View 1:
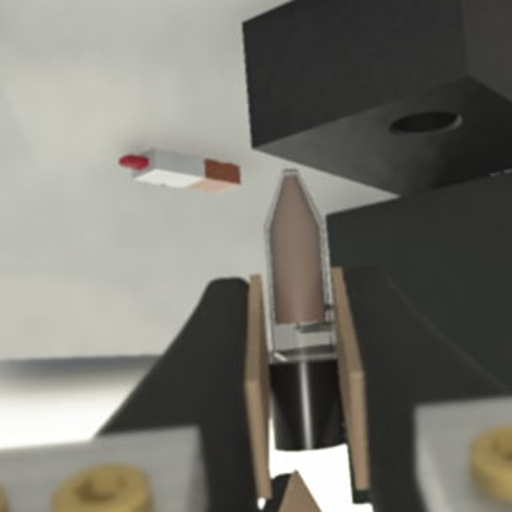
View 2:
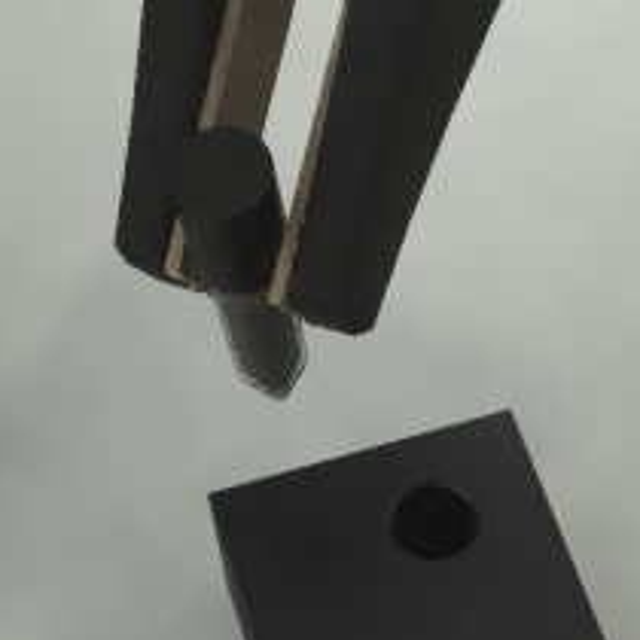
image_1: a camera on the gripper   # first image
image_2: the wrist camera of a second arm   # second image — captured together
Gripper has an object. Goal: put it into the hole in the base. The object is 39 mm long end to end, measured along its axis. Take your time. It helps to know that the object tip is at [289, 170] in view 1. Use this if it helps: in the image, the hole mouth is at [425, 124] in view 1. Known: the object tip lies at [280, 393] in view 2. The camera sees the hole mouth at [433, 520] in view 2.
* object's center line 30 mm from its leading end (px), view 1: [304, 380]
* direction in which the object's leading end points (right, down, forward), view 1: [-0.07, -1.00, 0.04]
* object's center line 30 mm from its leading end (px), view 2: [237, 233]
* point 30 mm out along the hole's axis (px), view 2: [432, 354]
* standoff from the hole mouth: 7.4 mm
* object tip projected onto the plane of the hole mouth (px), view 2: [285, 431]
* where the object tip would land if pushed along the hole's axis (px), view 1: [285, 121]
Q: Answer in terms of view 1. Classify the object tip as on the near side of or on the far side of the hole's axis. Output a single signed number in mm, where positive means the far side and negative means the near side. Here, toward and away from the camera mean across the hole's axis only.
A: -7.8
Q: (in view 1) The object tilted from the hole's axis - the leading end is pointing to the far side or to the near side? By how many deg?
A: near side, 7°
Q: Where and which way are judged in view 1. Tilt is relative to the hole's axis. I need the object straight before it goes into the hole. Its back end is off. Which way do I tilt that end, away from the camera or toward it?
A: Toward the camera.
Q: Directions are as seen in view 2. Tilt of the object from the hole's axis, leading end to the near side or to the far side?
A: far side
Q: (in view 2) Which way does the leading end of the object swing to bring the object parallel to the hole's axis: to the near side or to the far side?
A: near side
